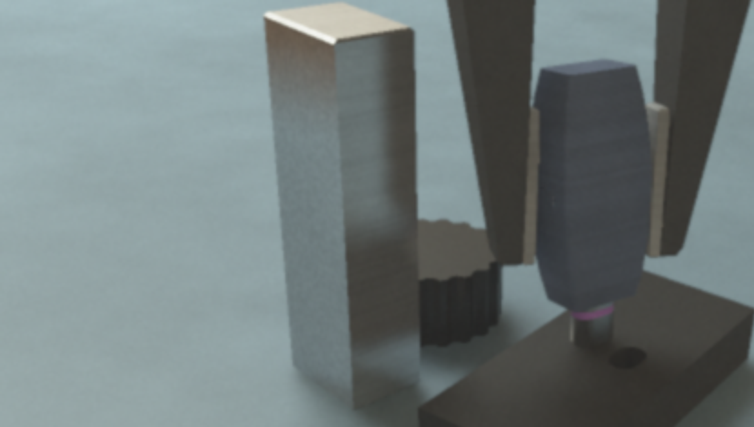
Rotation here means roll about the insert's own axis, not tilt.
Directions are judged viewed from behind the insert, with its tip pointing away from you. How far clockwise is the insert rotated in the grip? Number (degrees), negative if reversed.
-18
